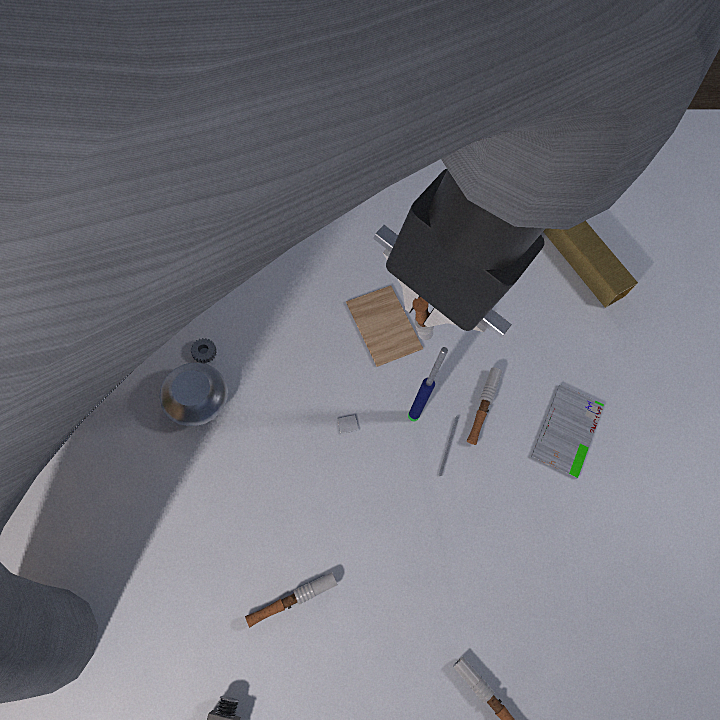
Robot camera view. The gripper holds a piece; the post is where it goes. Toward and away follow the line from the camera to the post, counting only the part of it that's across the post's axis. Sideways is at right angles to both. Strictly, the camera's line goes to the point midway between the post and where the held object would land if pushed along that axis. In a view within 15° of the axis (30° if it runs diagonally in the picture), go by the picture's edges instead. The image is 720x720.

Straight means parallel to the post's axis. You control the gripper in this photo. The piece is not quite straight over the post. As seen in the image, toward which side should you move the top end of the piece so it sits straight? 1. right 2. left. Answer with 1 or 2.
1

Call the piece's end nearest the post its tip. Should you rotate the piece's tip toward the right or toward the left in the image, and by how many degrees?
Toward the left, 6°

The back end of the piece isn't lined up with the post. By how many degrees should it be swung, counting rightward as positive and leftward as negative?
+6°

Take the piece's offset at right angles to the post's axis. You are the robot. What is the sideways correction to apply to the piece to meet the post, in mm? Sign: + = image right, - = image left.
+18 mm

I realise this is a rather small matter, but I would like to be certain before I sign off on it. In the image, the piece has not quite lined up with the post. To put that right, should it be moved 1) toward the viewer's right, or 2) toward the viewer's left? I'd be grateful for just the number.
1

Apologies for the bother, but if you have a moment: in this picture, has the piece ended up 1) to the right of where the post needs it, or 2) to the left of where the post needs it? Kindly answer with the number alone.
2

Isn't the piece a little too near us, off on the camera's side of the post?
No

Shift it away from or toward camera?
Toward

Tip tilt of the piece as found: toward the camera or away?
As found, the tip is tilted 16° away from the camera.

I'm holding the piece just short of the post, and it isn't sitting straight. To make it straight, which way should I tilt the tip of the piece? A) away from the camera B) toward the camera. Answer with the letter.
B

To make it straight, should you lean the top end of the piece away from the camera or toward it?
away
